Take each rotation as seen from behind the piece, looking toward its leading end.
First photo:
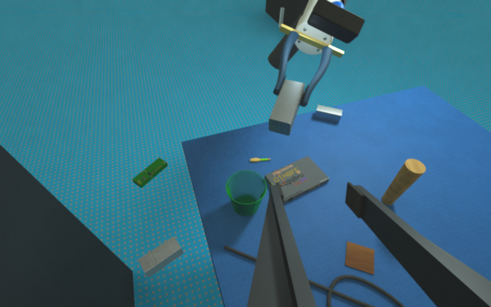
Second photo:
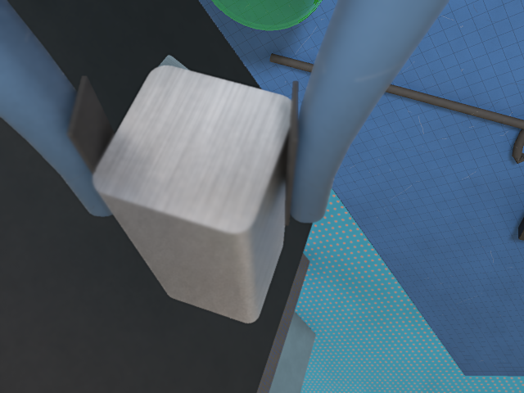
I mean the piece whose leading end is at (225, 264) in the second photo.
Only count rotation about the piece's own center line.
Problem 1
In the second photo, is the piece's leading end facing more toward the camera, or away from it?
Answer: away
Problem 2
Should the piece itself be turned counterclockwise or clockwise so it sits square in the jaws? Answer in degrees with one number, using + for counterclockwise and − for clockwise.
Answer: 17
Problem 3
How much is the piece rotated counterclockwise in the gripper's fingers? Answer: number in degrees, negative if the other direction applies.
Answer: -17
